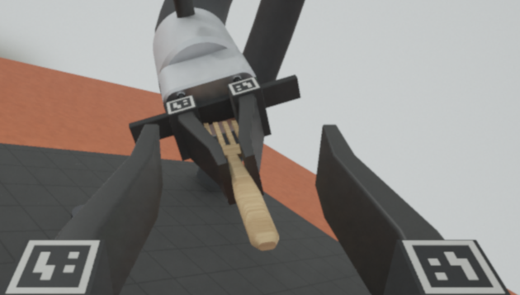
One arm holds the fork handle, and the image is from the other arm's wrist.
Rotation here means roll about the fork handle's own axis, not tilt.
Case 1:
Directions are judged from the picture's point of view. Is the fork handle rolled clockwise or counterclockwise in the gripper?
Clockwise
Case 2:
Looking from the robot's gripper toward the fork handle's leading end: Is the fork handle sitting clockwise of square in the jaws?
No
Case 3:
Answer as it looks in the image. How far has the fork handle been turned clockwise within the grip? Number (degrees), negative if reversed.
11.9
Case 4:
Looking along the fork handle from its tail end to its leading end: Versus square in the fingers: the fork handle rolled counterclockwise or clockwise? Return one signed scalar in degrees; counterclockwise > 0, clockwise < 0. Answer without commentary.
11.9
